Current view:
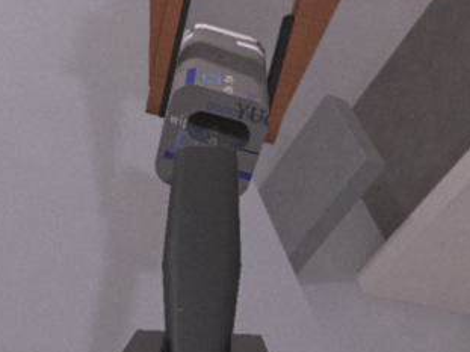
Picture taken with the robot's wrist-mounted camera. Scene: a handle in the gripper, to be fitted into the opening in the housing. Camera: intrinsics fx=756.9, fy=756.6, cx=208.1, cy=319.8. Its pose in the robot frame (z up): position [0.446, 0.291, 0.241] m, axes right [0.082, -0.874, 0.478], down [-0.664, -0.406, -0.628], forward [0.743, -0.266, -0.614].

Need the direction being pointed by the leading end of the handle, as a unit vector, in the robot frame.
[1.00, 0.04, -0.08]
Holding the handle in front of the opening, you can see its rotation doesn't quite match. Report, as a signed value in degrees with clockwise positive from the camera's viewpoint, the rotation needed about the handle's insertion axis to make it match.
+14 degrees
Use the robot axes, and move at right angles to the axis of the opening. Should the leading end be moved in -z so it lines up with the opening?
Yes
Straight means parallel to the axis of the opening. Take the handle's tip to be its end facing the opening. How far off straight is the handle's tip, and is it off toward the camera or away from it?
2°, toward the camera
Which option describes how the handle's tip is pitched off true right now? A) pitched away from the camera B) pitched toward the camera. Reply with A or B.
B
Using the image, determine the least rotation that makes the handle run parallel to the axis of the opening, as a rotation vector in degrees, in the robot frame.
[0, 1, -2]
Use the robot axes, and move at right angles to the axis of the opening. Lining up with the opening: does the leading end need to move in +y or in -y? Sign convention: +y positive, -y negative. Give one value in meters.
-0.004
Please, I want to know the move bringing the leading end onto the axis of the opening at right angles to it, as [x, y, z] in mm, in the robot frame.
[-0.2, -4.0, -1.9]
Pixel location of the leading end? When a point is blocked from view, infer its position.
x=205, y=153
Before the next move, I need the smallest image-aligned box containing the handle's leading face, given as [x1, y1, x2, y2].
[187, 145, 224, 160]
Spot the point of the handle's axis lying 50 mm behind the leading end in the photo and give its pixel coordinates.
x=201, y=260
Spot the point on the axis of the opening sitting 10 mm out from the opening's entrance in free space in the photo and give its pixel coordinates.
x=217, y=145
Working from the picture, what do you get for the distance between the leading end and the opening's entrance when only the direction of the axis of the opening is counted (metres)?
0.023 m
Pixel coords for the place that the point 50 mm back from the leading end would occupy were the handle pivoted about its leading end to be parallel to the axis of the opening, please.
x=196, y=254
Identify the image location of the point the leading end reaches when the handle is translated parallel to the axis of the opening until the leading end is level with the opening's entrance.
x=209, y=119
